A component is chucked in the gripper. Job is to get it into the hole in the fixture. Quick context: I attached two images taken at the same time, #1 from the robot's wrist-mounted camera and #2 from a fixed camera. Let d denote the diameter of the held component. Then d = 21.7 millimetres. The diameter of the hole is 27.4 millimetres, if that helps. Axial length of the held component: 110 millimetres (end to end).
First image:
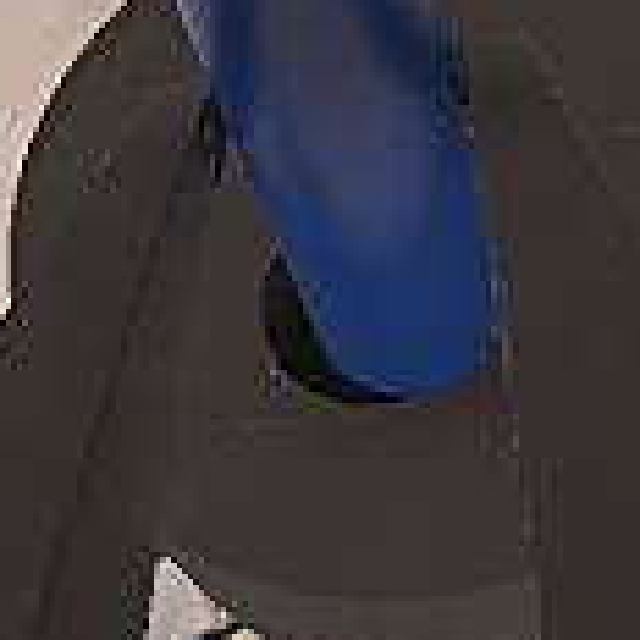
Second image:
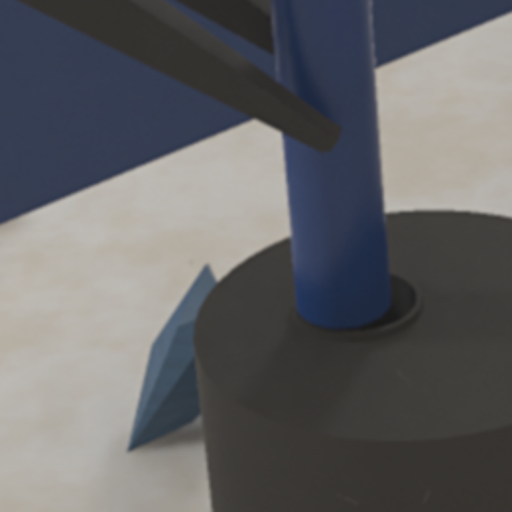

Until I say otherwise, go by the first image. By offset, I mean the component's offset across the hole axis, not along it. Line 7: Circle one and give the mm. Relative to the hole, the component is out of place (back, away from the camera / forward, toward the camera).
Forward, toward the camera, 3.3 mm
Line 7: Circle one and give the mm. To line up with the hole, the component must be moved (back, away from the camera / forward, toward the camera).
Back, away from the camera, 3.3 mm
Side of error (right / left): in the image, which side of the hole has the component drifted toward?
Right
